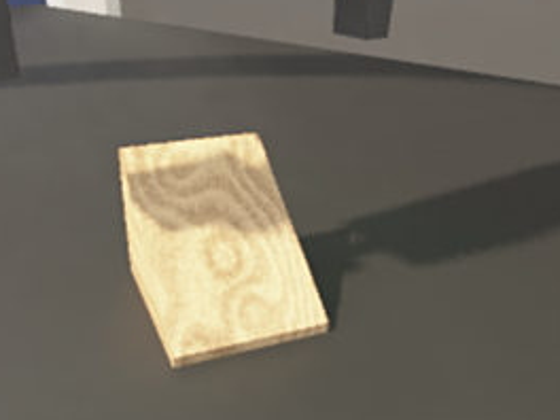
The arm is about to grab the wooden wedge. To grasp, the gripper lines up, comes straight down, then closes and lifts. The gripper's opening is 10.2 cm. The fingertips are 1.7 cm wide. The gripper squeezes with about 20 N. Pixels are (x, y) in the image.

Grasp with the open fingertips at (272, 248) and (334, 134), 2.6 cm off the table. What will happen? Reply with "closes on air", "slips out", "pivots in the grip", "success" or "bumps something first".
slips out
